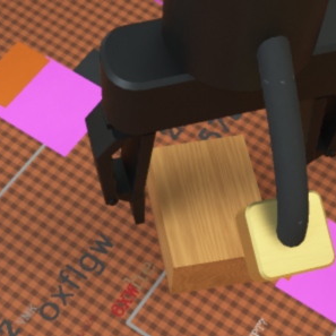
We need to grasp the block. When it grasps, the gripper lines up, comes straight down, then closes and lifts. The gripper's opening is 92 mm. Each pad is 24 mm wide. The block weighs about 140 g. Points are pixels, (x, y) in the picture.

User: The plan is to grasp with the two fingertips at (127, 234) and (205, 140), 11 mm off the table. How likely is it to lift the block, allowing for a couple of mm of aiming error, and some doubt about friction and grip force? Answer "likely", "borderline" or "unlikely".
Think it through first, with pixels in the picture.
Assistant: Way in: clear.
The fingers overlap it by 31 mm from their tips.
They meet a corner or a slope.
That's too steep for friction to hold.
Answer: unlikely
